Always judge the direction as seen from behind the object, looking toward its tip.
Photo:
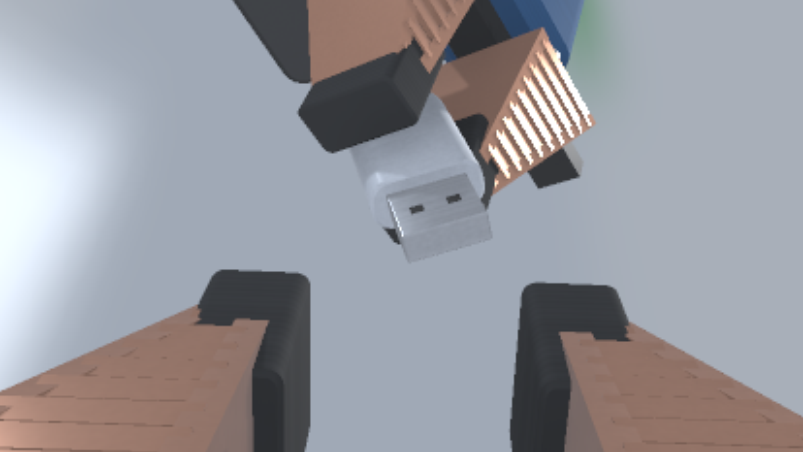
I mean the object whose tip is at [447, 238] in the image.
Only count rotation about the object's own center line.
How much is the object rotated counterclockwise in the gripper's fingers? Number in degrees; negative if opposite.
19
